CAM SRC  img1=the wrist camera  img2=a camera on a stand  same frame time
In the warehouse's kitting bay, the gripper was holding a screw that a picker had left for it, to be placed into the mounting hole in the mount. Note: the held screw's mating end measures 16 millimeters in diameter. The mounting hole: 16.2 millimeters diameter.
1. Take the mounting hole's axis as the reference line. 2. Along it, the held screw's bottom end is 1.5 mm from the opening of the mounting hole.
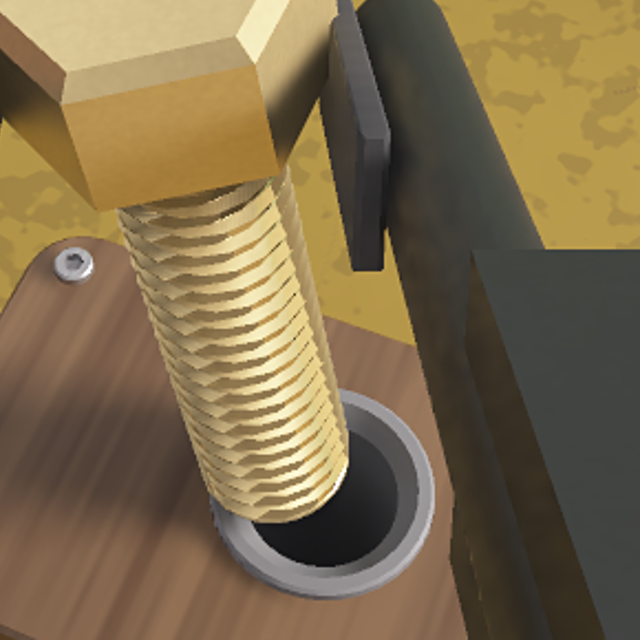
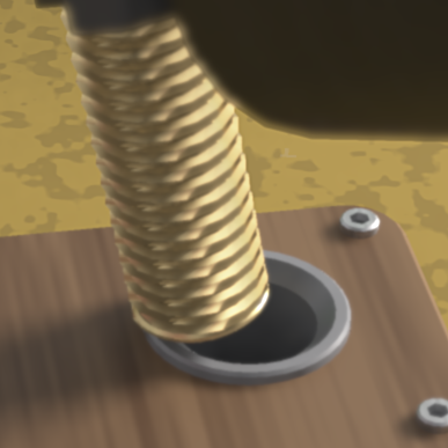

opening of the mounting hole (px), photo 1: (321, 484)
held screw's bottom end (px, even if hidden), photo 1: (276, 459)
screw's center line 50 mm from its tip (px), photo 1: (187, 137)
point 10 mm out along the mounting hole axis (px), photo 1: (324, 439)
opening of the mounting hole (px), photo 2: (246, 308)
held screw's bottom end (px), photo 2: (201, 301)
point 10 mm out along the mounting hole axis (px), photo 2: (249, 236)
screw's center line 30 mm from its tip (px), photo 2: (153, 77)
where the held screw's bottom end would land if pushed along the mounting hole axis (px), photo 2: (201, 312)
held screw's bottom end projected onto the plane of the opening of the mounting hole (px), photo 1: (276, 466)

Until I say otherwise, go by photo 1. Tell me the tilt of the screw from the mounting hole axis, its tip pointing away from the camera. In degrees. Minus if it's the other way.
-5

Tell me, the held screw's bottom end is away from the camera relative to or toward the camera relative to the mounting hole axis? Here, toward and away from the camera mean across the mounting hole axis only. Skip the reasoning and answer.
away

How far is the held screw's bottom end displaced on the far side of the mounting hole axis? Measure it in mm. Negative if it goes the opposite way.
2

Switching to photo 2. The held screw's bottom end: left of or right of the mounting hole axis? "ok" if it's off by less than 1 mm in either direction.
left

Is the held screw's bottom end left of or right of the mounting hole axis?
left

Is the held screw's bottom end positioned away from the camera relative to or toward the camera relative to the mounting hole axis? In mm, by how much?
toward, 1 mm

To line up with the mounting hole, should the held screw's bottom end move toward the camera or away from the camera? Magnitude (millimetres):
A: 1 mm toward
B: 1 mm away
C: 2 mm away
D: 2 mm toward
B
